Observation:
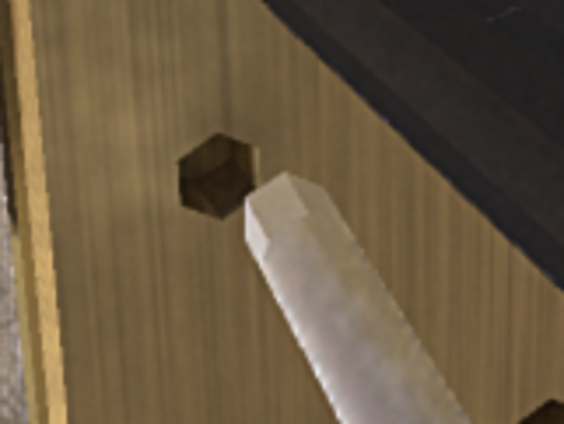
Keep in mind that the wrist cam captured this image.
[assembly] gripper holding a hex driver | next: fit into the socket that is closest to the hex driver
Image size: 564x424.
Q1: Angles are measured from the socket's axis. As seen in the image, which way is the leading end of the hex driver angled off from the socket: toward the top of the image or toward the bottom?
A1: top

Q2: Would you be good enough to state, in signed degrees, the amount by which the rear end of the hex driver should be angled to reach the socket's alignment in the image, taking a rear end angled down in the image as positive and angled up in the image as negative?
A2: -6°

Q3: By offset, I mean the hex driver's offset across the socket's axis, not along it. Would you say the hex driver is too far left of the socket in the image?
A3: No

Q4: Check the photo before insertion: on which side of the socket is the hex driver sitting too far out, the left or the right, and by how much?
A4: The right, 3.9 mm

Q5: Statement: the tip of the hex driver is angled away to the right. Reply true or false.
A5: true
